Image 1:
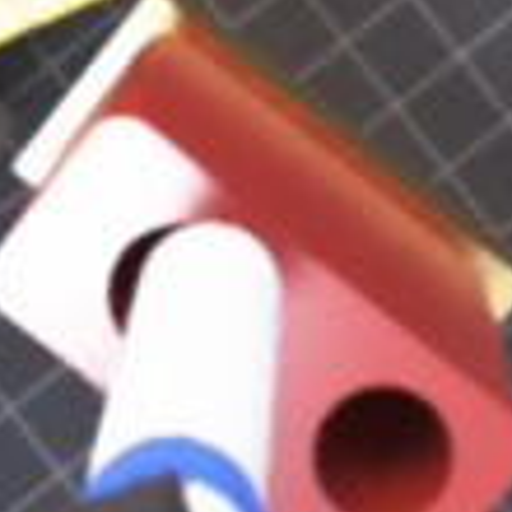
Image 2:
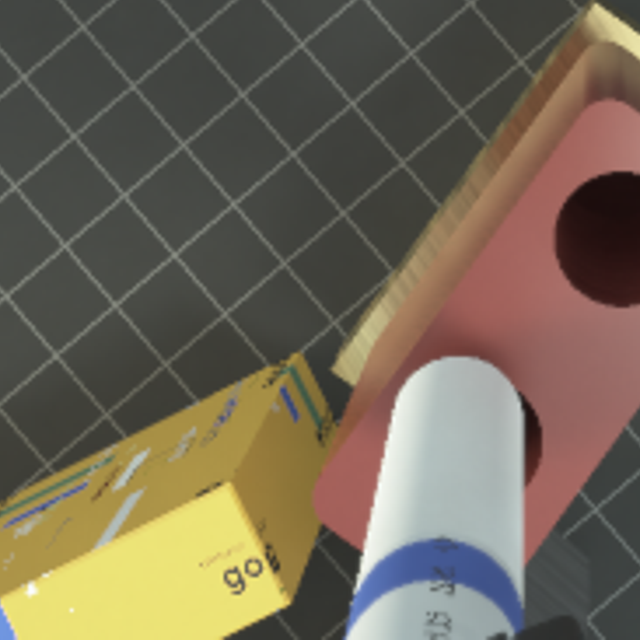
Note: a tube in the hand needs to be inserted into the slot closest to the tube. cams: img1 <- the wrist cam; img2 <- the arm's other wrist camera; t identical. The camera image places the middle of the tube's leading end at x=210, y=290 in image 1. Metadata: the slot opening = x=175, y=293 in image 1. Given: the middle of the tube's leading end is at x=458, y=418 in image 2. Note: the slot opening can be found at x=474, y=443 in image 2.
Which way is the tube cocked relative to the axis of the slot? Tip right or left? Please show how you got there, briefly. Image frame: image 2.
Tip at x=458, y=418
30 mm back along its center line: x=447, y=523
If it were straight, that would be at x=435, y=523
The difference has a component of 11.9 px right
At about 8.38 px/mm, that's 11.9 / 8.38 = 1.4 mm
Its rear end leans asin(1.4 / 30) = 3° that way, so its tip points left
So: Left
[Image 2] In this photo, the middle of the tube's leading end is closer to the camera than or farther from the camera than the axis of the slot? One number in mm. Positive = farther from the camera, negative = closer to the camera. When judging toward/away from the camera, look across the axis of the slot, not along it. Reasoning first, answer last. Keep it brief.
Image 2: tip at x=458, y=418, slot at x=474, y=443
Image 1: tip at x=210, y=290, slot at x=175, y=293
Let g be the gap along the axis, d the offset away from image 2's camera, and s the offset to the right in image 2
s ≈ -3.0 mm
In image 2 it looks -2.7 mm out along the axis: 0.41 g + 0.91 d + 0.01 s = -2.7
In image 1 it looks 4.6 mm across the axis (right is positive): -1.0 d = 4.6
Solving: g = 3.7 mm, d = -4.6 mm
So: -4.6
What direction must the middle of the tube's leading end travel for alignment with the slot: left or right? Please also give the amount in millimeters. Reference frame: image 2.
3.0 mm right
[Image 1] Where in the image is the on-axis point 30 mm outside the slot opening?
x=150, y=397
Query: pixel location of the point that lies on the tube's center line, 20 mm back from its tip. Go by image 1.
x=198, y=364
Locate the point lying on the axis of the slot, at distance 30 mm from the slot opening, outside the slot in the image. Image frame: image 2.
x=455, y=550
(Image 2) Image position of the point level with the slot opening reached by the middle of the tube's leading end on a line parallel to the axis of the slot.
x=460, y=407
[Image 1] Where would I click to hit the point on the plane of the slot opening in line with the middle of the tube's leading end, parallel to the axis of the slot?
x=212, y=279
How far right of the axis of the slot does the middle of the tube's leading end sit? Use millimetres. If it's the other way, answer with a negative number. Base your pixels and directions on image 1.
4.6
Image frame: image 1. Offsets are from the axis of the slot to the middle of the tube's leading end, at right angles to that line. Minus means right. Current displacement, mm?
-4.6 mm
